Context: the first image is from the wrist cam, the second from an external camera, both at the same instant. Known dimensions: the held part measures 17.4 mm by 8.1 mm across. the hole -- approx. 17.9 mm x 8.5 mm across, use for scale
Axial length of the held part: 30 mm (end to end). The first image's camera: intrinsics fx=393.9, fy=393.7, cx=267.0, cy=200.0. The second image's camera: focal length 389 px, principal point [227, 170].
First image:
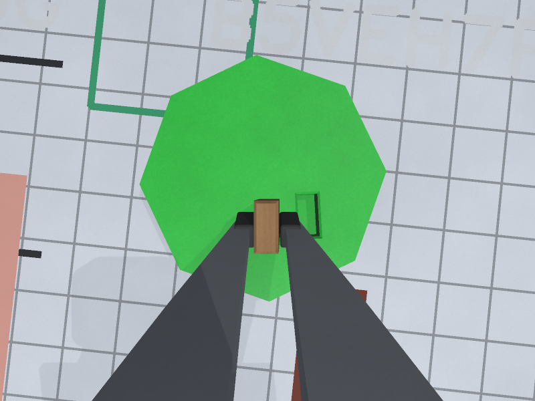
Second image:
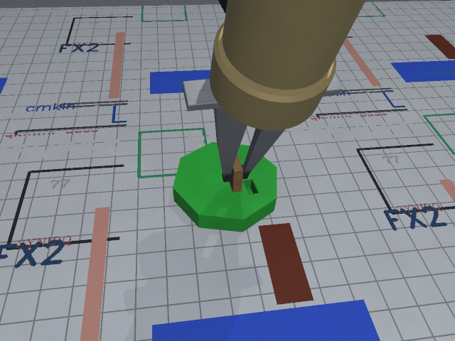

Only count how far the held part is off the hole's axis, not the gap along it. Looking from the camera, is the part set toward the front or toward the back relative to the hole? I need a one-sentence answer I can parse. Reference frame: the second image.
It is set toward the front.

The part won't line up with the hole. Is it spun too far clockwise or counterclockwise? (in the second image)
It's spun 3° too far clockwise.

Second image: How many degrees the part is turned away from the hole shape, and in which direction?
3° clockwise

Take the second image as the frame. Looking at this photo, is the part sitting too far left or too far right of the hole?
It's sitting too far left.

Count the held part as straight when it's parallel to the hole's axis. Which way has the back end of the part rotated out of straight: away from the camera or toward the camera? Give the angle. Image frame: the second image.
Toward the camera, 2°

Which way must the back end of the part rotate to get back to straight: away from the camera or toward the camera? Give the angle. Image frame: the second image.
Away from the camera, 2°

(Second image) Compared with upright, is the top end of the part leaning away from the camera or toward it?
toward
